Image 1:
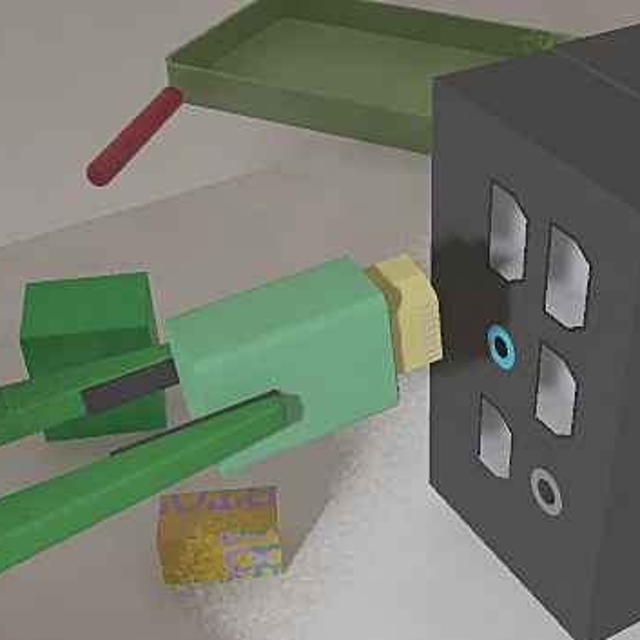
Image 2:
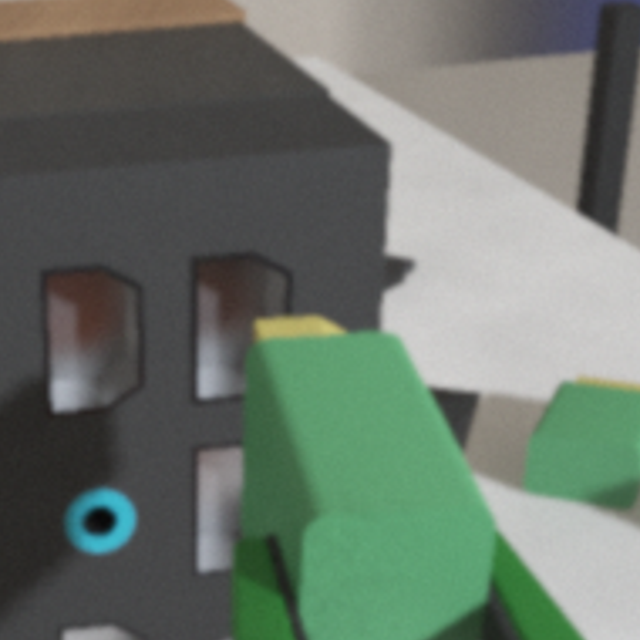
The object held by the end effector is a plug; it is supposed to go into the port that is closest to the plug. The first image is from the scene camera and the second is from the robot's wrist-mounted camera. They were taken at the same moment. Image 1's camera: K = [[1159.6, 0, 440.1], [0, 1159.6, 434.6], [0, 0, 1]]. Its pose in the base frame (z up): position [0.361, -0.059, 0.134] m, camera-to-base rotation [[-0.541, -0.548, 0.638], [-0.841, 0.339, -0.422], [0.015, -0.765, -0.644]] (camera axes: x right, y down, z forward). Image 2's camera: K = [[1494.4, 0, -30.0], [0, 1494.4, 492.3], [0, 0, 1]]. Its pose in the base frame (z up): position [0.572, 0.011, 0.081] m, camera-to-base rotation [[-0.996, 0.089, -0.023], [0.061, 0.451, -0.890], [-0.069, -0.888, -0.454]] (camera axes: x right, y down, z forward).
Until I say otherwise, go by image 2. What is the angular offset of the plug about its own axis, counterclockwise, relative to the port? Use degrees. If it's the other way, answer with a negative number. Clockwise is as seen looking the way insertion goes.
0

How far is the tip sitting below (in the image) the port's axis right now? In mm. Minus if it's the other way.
-5

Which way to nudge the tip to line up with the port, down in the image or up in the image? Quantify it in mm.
down, 5 mm

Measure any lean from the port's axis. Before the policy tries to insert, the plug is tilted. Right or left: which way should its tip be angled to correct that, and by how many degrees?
Left, 4 degrees

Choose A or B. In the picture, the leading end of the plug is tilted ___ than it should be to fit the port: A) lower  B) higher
B

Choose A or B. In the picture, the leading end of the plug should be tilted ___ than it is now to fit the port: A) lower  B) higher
A

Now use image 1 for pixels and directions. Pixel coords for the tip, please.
(425, 312)

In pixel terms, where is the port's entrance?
(567, 282)

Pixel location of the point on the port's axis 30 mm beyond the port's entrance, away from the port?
(451, 324)

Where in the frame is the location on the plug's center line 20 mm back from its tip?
(335, 346)

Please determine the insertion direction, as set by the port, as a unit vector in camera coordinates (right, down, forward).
[0.84, -0.34, 0.42]

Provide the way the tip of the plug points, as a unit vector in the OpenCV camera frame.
[0.88, -0.36, 0.31]

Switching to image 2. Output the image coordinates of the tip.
(301, 391)

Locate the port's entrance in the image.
(241, 328)

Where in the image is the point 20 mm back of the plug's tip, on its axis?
(332, 473)

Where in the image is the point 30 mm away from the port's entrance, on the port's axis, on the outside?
(291, 407)

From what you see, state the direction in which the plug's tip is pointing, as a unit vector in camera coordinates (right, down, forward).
[0.01, -0.53, 0.85]

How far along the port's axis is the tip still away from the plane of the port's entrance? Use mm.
36 mm

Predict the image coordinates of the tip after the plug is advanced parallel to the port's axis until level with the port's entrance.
(239, 297)

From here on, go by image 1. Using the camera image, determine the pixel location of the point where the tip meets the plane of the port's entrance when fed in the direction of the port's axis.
(568, 262)

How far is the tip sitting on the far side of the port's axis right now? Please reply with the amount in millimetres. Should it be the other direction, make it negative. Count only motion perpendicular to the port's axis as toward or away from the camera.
-3

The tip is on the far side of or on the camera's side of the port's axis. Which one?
camera's side
